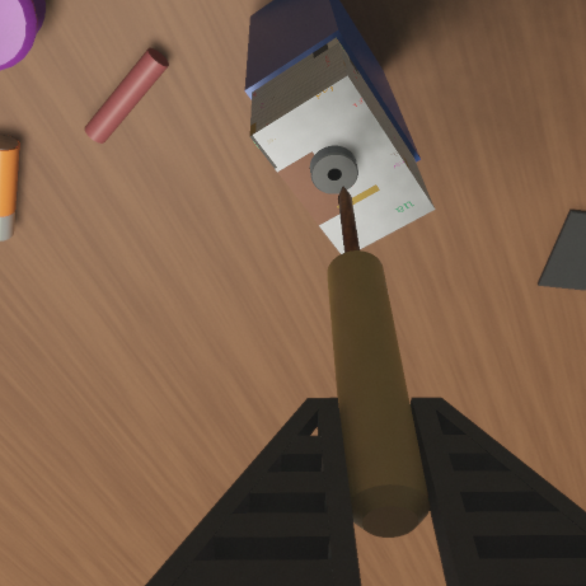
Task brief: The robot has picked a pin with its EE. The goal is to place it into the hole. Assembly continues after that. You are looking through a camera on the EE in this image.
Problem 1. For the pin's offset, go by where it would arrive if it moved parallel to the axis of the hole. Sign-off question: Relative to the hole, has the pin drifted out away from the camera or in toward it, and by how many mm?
In toward the camera, 0.6 mm
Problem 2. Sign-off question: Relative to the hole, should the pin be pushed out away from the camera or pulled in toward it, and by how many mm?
Out away from the camera, 0.6 mm
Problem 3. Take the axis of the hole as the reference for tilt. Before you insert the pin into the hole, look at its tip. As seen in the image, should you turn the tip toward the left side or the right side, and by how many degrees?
The left side, 2 degrees
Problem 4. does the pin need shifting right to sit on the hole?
no
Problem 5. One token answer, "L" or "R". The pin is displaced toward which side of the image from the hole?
R
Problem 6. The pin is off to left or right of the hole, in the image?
Right
